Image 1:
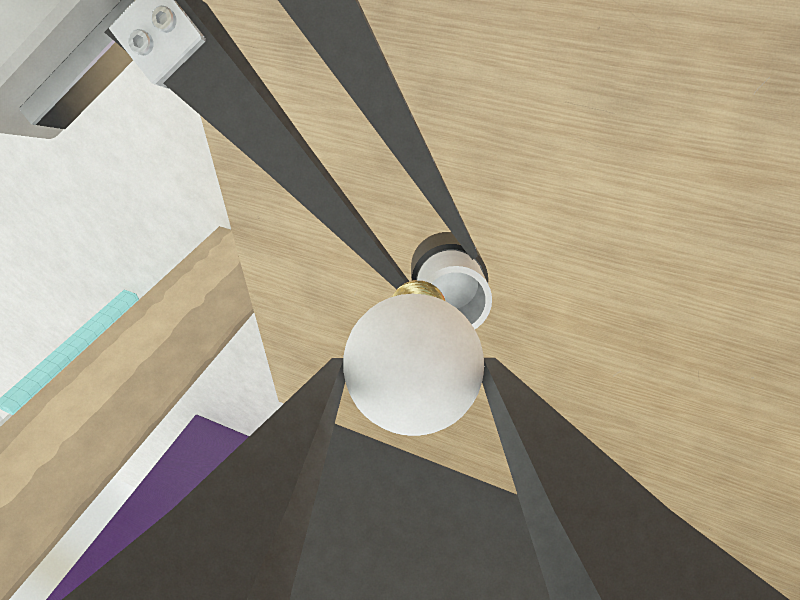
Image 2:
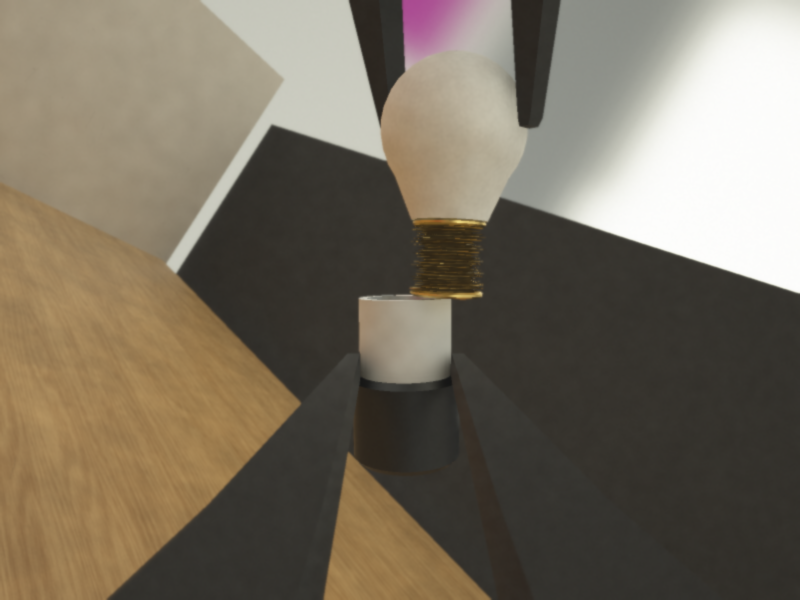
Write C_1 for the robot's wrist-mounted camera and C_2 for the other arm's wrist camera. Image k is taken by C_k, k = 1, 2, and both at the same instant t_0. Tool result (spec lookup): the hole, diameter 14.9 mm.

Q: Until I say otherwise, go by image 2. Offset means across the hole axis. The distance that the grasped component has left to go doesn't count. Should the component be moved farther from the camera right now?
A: Yes
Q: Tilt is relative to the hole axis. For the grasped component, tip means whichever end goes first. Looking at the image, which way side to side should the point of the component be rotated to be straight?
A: Right
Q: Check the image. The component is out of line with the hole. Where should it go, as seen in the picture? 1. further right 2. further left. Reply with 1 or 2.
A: 2
